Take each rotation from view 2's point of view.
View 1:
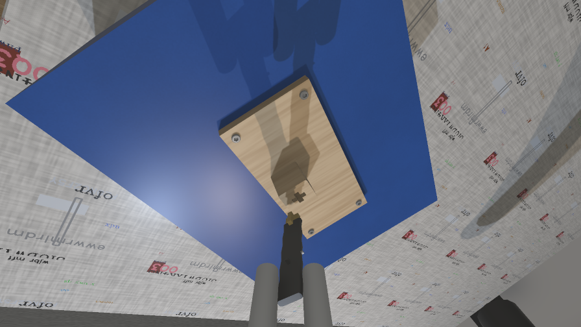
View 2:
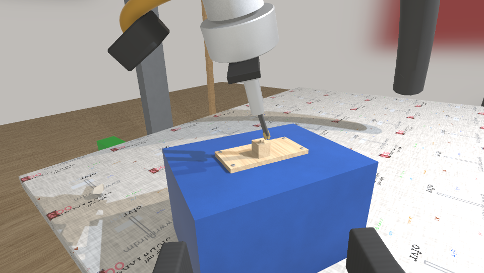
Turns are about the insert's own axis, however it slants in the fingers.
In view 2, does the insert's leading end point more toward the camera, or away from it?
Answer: away
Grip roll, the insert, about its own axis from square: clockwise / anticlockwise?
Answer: anticlockwise
